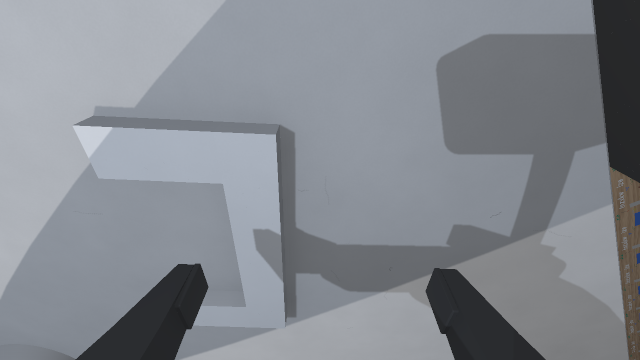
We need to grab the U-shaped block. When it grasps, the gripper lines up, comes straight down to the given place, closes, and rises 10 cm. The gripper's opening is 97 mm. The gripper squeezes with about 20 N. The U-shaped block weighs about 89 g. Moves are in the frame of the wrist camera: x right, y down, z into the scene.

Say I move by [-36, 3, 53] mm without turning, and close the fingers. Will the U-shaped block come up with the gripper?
Yes.
